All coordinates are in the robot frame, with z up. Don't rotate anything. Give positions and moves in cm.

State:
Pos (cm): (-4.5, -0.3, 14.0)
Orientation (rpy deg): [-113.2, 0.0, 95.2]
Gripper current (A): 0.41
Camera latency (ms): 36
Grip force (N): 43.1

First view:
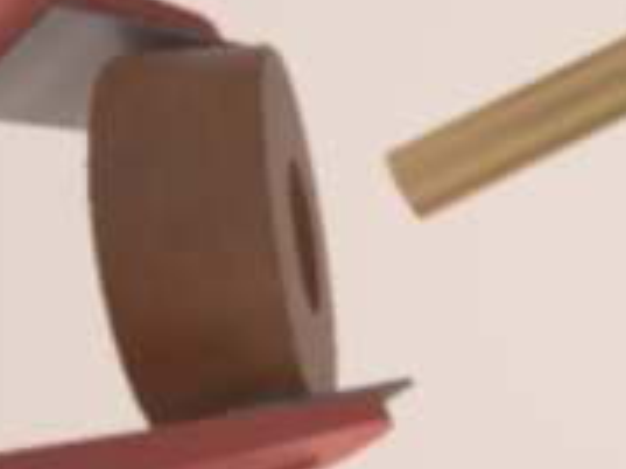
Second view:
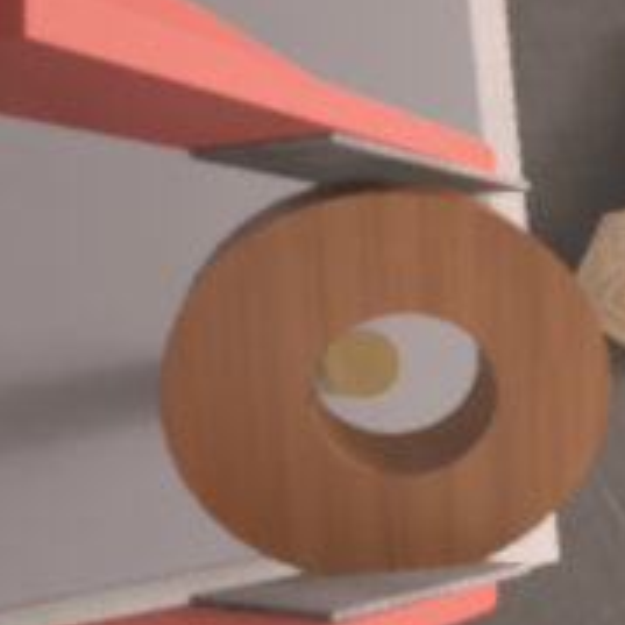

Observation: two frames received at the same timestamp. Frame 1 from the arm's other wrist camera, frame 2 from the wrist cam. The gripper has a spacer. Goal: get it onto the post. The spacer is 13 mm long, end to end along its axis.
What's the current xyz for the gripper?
(-4.5, -0.3, 14.0)
